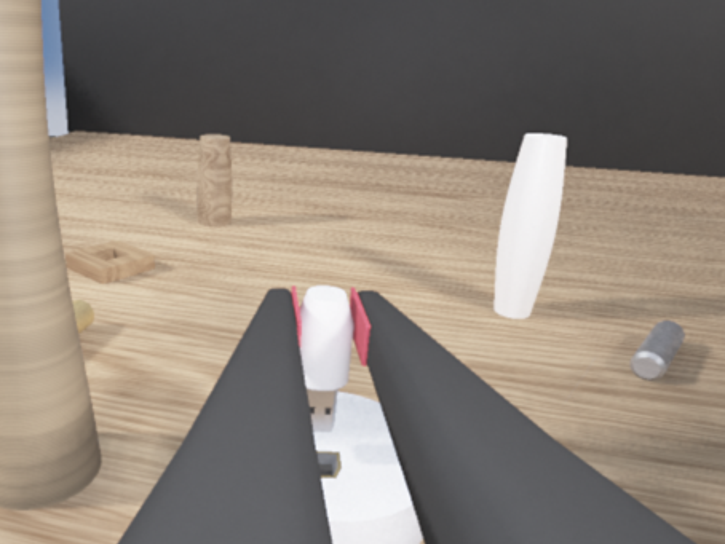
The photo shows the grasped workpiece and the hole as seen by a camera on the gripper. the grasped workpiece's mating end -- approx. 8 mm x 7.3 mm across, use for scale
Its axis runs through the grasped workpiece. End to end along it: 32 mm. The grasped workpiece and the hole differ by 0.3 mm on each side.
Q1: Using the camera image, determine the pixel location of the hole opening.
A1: (318, 463)
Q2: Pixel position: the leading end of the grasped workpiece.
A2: (316, 423)
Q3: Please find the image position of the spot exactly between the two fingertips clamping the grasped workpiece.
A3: (321, 304)
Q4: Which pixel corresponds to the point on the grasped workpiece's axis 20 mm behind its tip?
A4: (322, 344)
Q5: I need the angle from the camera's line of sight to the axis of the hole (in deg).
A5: 53
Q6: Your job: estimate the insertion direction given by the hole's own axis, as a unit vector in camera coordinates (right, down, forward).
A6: [-0.03, 0.94, 0.35]
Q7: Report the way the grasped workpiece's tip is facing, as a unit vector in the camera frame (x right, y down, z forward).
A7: [-0.03, 0.94, 0.35]
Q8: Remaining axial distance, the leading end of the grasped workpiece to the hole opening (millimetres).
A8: 8.5 mm
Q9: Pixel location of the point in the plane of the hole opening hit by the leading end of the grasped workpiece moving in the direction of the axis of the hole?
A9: (314, 454)
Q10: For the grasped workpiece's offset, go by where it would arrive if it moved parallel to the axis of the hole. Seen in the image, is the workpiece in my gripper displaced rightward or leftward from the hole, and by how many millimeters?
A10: Leftward, 1.2 mm
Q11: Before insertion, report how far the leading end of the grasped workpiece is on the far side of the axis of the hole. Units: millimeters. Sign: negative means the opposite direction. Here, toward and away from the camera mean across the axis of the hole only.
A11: +3.1
